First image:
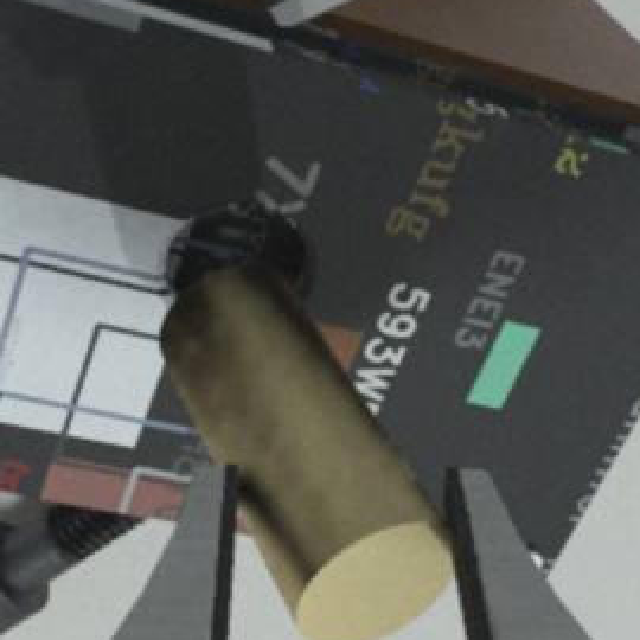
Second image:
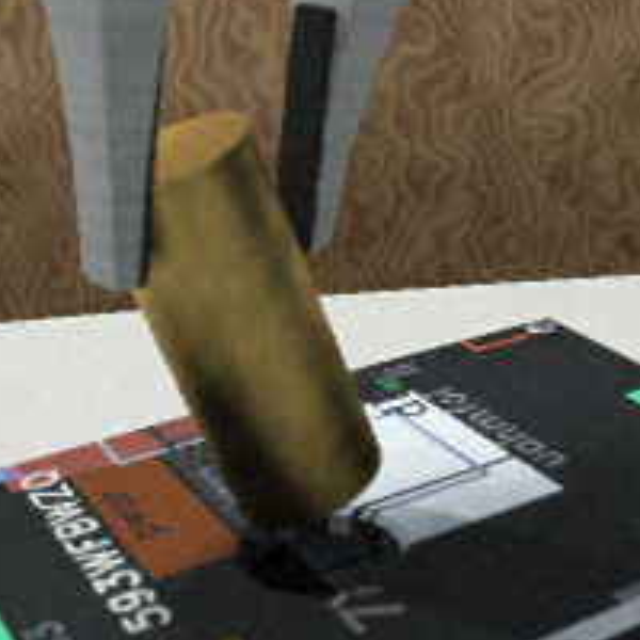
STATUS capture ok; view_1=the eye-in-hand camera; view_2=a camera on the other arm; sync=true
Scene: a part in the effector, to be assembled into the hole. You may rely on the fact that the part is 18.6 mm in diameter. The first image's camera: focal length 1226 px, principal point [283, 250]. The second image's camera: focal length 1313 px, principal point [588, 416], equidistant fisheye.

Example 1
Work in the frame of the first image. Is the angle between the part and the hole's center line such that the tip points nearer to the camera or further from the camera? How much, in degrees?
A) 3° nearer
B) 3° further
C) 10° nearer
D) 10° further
C
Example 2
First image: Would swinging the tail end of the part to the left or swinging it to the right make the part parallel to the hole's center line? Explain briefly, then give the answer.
Tip at [227, 324]
30 mm back along its center line: [325, 493]
If it were straight, that would be at [249, 477]
The difference has a component of 73.3 px to the right
At about 9.24 px/mm, that's 73.3 / 9.24 = 7.9 mm
Its tail end leans asin(7.9 / 30) = 15° that way, so its tip points to the left
Answer: left
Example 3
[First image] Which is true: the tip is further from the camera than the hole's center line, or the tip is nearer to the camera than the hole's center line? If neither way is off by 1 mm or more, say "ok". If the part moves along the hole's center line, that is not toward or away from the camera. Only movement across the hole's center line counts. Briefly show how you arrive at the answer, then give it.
The first image: tip at [227, 324], hole at [237, 271]
The second image: tip at [309, 477], hole at [322, 547]
Let g be the gap along the axis, d the offset away from the first image's camera, and s the offset to the right in the first image
s ≈ -2.2 mm
In the first image it looks 6.5 mm out along the axis: 0.51 g + 0.86 d + 0.01 s = 6.5
In the second image it looks 8.4 mm out along the axis: 0.85 g + 0.32 d - 0.41 s = 8.4
Solving: g = 7.7 mm, d = 3.0 mm
Answer: further
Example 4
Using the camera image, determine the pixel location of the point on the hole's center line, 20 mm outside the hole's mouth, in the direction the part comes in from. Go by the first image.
[251, 357]
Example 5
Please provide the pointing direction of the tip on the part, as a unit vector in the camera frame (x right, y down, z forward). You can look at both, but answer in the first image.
[-0.39, -0.58, 0.72]
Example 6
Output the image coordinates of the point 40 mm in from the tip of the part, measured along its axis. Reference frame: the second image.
[178, 182]
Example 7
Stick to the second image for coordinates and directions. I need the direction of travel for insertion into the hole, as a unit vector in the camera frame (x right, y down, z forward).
[-0.03, 0.90, 0.43]
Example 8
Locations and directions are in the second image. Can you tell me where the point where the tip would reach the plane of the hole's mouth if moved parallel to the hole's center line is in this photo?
[313, 532]
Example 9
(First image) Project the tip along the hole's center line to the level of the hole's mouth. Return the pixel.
[223, 293]
